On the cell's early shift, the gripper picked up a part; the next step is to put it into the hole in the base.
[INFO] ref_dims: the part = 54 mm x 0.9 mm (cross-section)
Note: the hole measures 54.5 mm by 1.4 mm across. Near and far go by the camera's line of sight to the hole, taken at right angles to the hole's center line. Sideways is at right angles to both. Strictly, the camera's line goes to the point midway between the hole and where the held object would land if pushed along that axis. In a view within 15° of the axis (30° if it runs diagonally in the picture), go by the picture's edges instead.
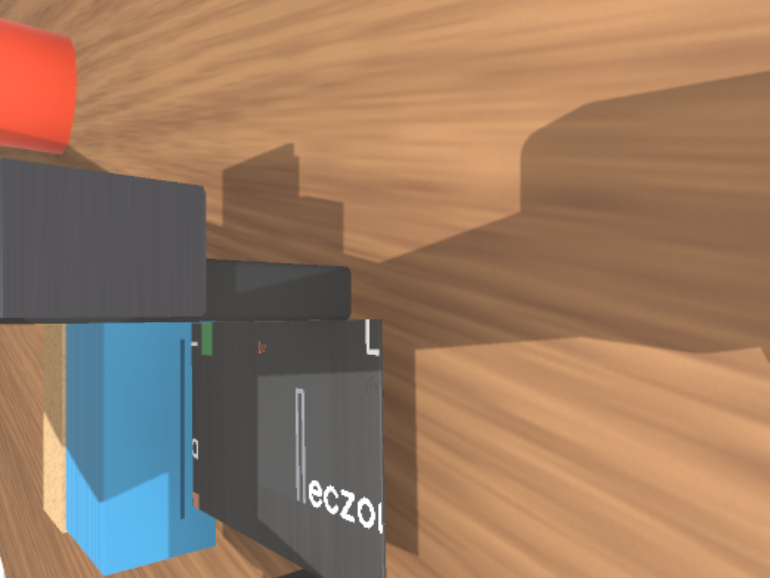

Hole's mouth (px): (182, 429)
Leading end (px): (193, 414)
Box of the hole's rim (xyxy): [180, 342, 185, 516]
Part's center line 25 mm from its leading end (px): (231, 424)
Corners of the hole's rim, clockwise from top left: (180, 342), (185, 342), (185, 515), (180, 516)
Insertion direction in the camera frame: [-0.63, 0.00, 0.77]
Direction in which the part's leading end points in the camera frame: [-0.64, 0.03, 0.77]
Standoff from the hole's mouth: 5.6 mm
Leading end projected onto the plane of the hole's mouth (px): (186, 411)
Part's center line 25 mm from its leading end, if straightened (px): (231, 426)
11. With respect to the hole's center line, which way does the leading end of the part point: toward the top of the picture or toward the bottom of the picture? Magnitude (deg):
1° down
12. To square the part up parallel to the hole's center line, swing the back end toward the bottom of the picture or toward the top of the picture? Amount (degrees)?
1° down
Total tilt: 1°
